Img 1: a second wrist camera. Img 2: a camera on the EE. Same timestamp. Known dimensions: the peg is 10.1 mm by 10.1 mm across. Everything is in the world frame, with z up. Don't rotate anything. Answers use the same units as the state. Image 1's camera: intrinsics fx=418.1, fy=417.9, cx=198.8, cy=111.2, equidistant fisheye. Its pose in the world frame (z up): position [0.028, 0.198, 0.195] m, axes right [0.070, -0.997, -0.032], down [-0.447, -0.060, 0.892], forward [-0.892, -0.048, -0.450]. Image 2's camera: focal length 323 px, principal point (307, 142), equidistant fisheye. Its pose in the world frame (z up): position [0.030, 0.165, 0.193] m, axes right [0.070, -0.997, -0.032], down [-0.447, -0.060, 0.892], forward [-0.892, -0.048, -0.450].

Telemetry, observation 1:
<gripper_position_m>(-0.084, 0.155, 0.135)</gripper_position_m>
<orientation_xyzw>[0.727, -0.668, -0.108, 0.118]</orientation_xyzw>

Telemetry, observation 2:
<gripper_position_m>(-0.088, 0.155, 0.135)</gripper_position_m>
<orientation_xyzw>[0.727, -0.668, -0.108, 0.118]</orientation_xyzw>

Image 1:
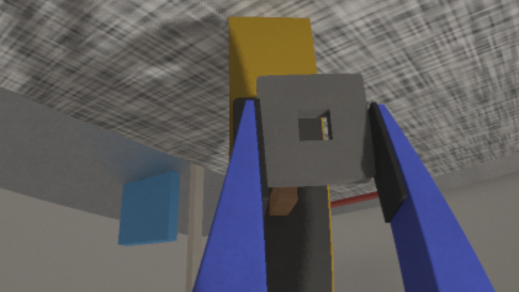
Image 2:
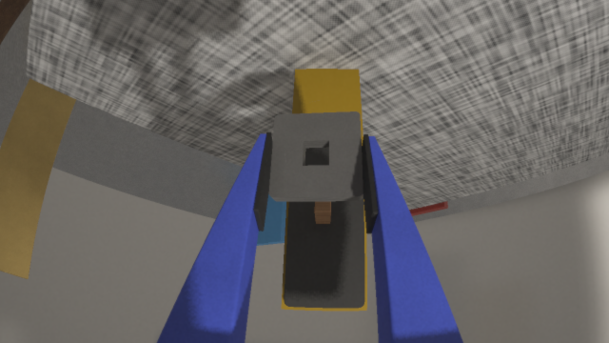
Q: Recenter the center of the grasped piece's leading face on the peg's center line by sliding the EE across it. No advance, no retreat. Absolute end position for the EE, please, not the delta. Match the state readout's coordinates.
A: (-0.088, 0.153, 0.135)

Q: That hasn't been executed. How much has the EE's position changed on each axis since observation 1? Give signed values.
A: (-0.004, 0.000, 0.000)
